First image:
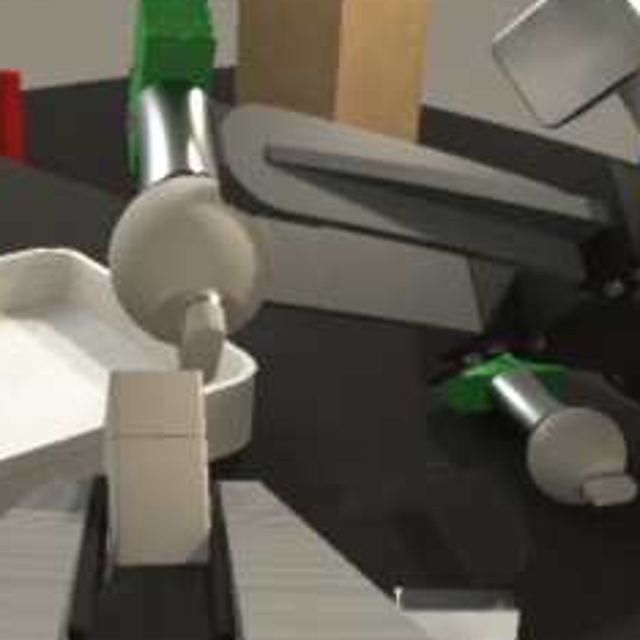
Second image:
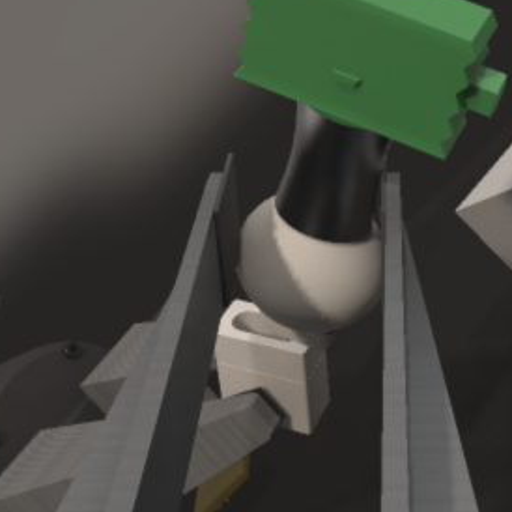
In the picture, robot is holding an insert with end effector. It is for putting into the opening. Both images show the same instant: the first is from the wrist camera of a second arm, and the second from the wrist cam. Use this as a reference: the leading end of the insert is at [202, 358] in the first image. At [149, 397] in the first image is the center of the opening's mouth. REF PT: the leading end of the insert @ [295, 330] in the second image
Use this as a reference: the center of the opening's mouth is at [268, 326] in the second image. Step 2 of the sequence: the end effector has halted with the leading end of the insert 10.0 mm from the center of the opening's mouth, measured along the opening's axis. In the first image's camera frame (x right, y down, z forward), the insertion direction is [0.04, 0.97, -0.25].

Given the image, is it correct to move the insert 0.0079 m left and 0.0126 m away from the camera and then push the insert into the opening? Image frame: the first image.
No. That move goes the wrong way. Tilt the insert's rear end 3° right and 14° towards the camera, pivoting on its tip. Shift the insert 0.0079 m left and 0.0126 m towards the camera. Then push it straight in.
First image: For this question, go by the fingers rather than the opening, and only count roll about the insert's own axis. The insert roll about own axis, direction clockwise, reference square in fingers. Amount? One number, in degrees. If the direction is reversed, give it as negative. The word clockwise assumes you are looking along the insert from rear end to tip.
+20
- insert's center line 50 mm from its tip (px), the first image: [174, 140]
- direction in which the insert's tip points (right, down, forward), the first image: [0.07, 0.87, -0.48]
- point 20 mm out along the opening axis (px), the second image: [260, 252]
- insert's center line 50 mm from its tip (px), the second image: [343, 131]
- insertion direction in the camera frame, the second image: [0.02, 0.83, 0.56]
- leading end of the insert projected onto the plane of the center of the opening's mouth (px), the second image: [299, 367]
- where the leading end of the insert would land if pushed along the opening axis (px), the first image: [206, 421]
